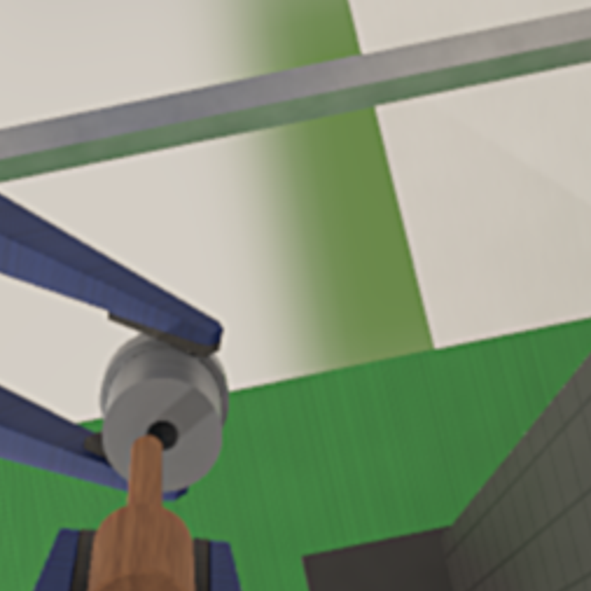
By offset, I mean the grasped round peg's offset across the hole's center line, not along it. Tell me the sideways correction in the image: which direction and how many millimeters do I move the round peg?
Right, 2.2 mm

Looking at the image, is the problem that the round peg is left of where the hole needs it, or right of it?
It's left of it.

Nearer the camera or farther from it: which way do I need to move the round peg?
Nearer the camera.

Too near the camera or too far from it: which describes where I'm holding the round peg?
Too far from it.

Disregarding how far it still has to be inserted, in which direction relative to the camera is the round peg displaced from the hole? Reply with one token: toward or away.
away
